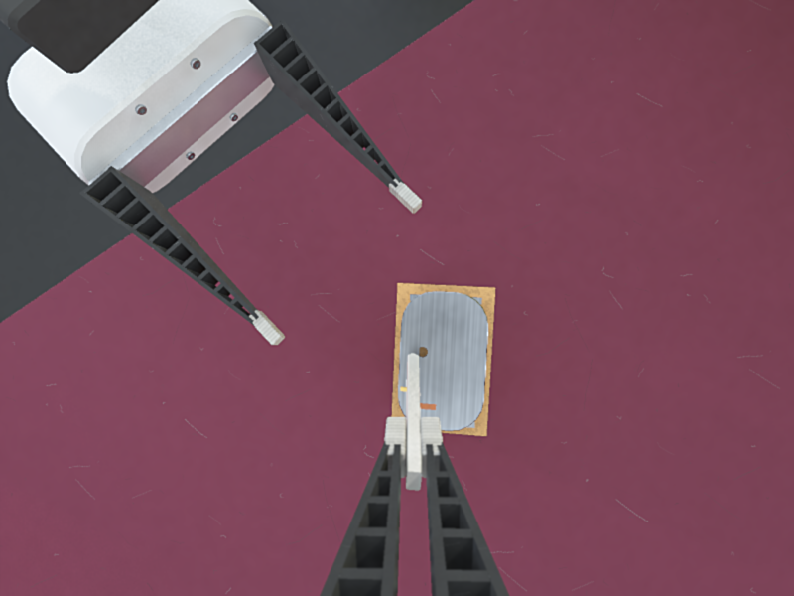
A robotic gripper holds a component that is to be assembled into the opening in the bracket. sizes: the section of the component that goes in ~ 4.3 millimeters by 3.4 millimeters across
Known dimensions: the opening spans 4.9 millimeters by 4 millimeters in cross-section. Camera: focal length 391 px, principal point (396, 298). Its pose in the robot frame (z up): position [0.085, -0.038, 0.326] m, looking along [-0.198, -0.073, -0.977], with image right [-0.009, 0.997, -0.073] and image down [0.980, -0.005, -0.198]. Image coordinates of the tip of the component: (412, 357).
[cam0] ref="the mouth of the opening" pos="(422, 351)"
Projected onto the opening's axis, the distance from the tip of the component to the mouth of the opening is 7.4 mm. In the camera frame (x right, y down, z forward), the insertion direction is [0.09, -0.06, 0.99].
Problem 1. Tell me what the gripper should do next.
Tilt the component's back end 3° left and 11° up in the image, pivoting on its leading end. Shift the component 4 mm right and 1 mm up in the image. Then push it straight in.

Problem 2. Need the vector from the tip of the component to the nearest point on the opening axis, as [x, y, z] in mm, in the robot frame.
[-1.0, 4.3, 0.3]

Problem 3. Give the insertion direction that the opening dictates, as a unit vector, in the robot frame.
[-0.25, 0.01, -0.97]

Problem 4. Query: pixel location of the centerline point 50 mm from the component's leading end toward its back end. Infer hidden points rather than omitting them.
(413, 417)

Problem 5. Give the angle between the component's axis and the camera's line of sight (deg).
23°

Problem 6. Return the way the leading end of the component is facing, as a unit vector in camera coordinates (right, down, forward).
[0.04, -0.25, 0.97]

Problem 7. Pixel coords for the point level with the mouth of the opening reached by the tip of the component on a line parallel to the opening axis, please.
(413, 354)

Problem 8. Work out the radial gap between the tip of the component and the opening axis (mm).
4 mm
